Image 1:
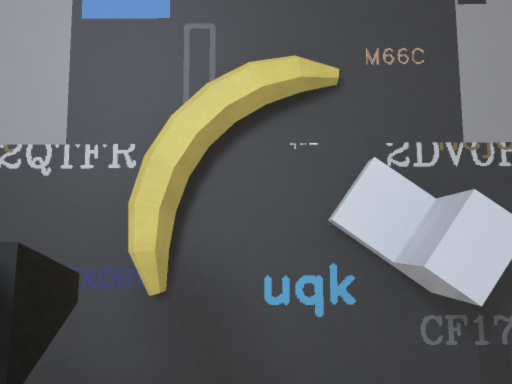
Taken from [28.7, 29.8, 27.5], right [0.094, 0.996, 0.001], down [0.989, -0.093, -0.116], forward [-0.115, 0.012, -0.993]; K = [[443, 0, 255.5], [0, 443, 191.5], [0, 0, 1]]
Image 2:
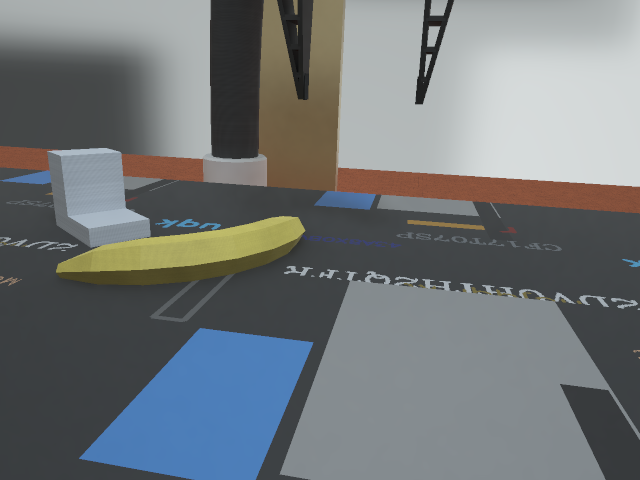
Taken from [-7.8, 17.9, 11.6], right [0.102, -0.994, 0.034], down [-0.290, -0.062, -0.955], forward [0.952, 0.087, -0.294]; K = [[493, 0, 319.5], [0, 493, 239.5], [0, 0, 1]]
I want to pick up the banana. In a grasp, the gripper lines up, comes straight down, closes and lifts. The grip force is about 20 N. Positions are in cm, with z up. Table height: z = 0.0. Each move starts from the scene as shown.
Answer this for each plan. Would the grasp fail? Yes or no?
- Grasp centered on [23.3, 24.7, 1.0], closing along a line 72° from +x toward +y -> No
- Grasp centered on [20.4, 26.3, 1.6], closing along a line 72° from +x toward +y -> Yes
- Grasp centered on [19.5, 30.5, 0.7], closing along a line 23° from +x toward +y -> No
